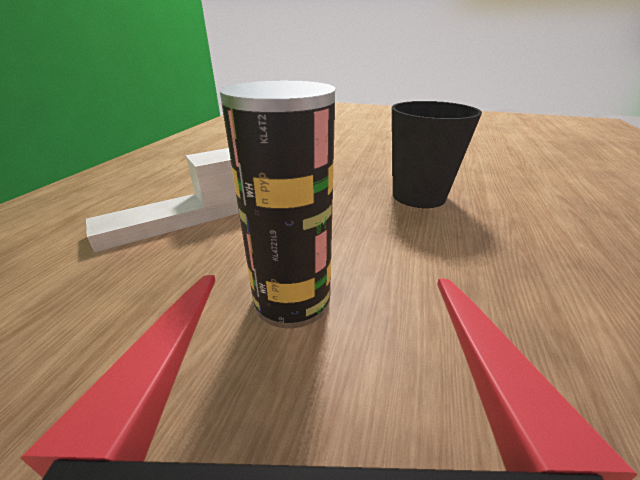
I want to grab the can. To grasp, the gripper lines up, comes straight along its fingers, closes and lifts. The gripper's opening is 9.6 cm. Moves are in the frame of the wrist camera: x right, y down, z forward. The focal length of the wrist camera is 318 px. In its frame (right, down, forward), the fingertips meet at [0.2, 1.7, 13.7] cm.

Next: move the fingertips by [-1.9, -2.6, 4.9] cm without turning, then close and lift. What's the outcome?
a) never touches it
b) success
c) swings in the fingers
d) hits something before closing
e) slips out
b
